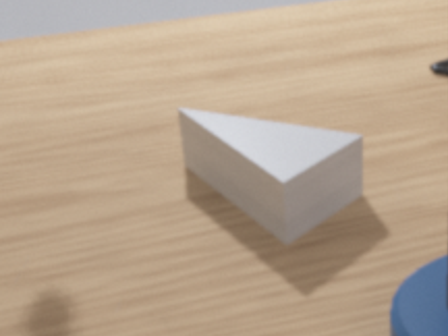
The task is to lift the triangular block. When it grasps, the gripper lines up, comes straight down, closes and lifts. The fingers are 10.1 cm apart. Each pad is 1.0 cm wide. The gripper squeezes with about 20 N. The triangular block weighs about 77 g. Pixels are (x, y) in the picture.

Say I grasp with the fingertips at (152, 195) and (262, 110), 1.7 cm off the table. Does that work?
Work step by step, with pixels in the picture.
Way in: clear.
The fingers overlap it by 1.5 cm from their tips.
Width at the pads: 1.7 cm
Once gripped, the pads press on it about 15° from head-on.
Weight: about 77 g
Center of mass: (274, 170), 3.8 cm horizontally from the middle of where it's gripped
The pads can hold that.
Answer: Yes.
